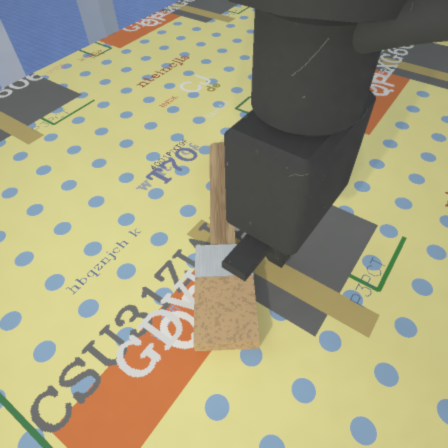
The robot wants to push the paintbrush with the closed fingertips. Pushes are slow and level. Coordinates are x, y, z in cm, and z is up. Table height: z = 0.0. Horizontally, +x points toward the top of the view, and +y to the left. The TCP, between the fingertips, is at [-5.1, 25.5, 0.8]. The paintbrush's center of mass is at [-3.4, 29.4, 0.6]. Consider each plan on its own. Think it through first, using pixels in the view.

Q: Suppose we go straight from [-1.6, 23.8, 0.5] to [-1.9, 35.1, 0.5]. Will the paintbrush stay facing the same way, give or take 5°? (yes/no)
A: Center of mass: [222, 242]
Path: [295, 223] to [149, 228]
Looking along the push, its line passes 1.7 cm right of the center of mass.
Pushing on the right turns it counterclockwise.
Answer: no

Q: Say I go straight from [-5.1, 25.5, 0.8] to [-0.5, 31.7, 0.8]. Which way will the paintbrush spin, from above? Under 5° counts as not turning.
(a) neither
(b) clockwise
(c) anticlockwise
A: Center of mass: [222, 242]
Path: [279, 258] to [194, 211]
Looking along the push, its line passes 1.1 cm right of the center of mass.
Pushing on the right turns it counterclockwise.
Answer: c

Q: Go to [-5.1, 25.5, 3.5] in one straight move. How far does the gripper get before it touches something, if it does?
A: Path of the gripper's tip: [279, 258] to [283, 235]
Height above the table: 0.8 cm to 3.5 cm
Nothing is in the way.
Answer: All the way

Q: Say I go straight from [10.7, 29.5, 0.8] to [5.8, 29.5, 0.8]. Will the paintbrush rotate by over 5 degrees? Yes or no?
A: Center of mass: [222, 242]
Path: [222, 126] to [222, 159]
The line of the push goes through the center of mass.
That leaves almost no lever to turn it.
Answer: No

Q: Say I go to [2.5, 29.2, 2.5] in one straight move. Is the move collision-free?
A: Path of the gripper's tip: [279, 258] to [225, 169]
Height above the table: 0.8 cm to 2.5 cm
Nothing is in the way.
Answer: Yes.
